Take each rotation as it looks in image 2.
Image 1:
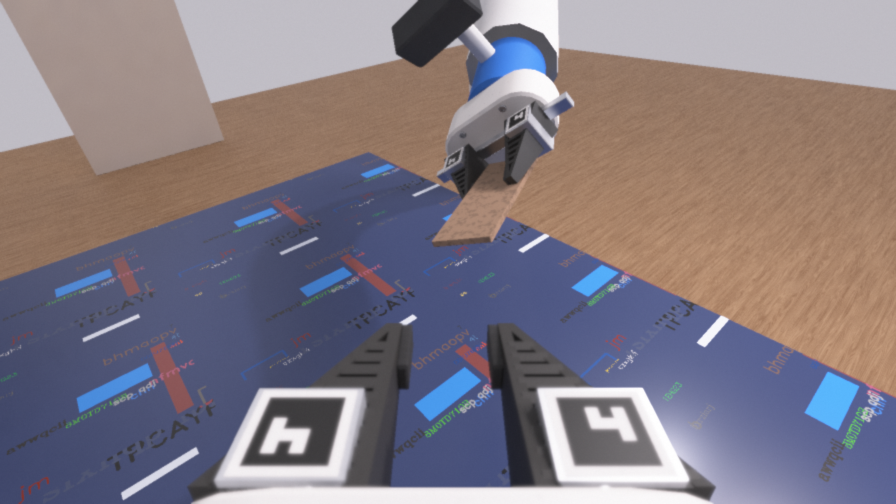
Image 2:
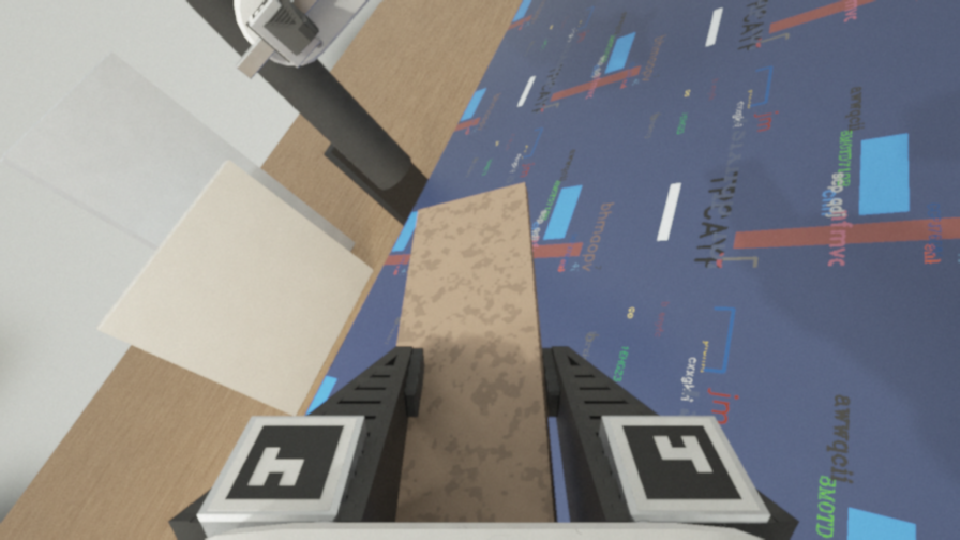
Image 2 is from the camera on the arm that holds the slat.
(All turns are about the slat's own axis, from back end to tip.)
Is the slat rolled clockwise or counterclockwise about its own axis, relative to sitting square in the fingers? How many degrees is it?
18° counterclockwise
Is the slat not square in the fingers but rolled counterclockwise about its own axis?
Yes
